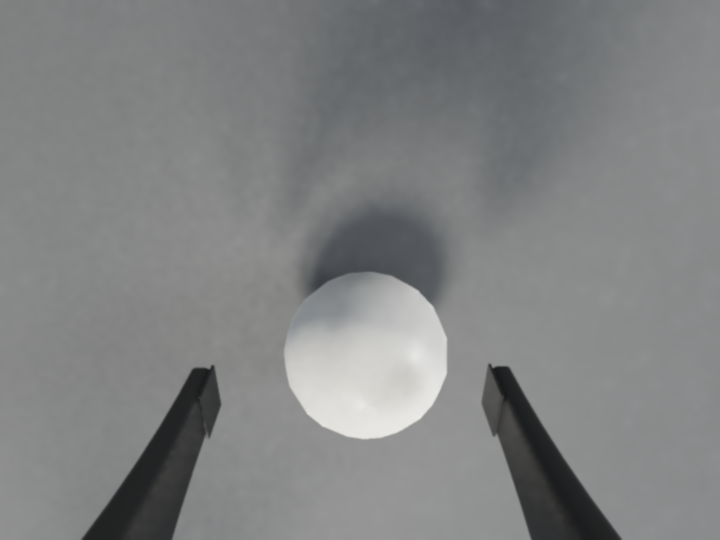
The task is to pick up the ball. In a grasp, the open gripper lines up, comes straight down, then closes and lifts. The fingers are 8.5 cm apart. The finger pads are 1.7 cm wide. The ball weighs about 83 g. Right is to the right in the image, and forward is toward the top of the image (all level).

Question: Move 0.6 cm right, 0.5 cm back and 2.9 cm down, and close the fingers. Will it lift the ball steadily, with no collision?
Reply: Yes.
